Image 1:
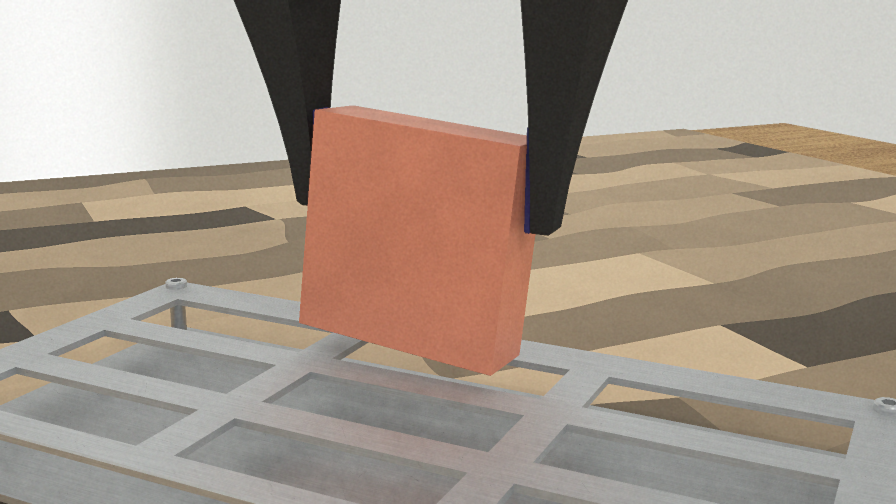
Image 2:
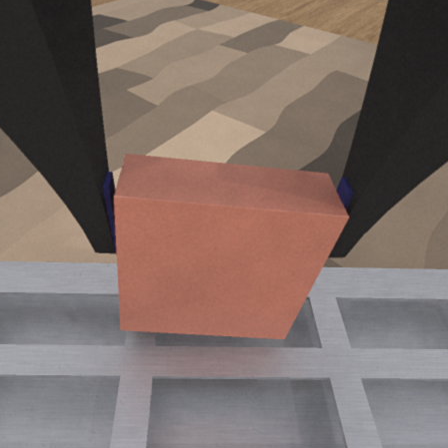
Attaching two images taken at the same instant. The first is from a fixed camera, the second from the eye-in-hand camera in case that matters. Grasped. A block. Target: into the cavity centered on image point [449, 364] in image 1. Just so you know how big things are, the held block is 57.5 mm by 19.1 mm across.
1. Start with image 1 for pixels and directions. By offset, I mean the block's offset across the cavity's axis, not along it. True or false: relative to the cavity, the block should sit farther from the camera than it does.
False
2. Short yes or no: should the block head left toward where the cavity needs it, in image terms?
No
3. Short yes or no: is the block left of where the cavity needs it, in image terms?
Yes
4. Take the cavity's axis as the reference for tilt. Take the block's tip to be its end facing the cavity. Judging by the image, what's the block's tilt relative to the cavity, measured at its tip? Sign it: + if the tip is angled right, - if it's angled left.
-6°
